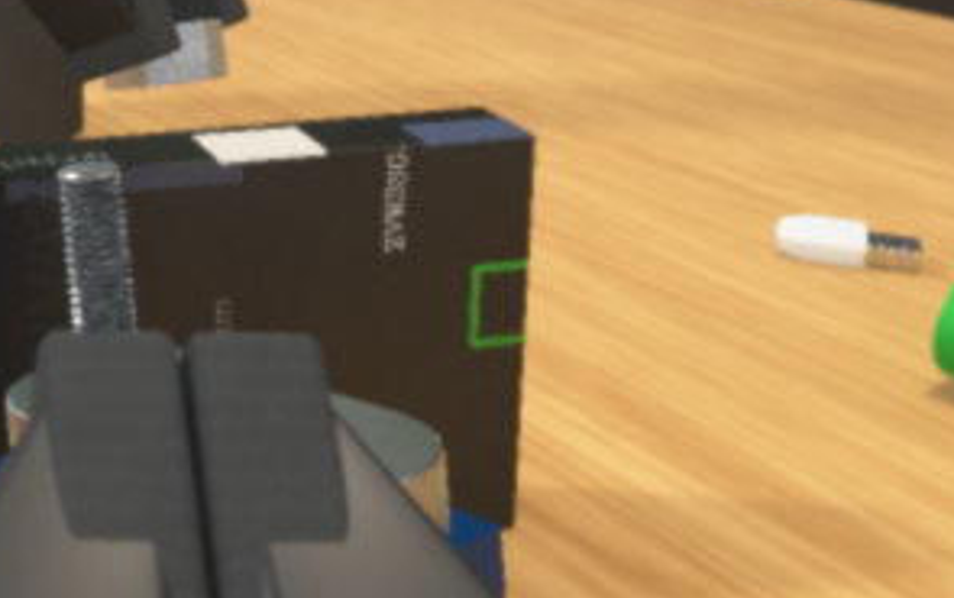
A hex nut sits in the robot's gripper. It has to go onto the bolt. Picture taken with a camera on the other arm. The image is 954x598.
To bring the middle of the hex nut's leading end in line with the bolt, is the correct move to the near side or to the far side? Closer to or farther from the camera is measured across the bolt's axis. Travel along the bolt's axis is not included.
Far side

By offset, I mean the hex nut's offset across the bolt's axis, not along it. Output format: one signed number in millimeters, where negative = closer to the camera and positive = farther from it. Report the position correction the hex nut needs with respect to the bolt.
4.8

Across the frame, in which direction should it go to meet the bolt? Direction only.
left

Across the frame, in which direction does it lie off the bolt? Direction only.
right

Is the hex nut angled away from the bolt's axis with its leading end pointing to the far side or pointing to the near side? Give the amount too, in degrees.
Near side, 7°

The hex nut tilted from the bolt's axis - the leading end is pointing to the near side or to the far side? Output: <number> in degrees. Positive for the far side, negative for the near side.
-7

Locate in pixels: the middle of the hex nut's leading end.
[166, 83]

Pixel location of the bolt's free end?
[88, 168]

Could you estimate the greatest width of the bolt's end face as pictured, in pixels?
63 px

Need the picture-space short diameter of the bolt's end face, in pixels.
14 px

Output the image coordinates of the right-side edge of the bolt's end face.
[120, 165]

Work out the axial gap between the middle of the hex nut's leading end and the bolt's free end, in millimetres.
10.4 mm

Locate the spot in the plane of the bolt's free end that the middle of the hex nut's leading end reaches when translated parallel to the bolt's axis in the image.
[175, 170]

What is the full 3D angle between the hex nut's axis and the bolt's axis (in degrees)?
7°
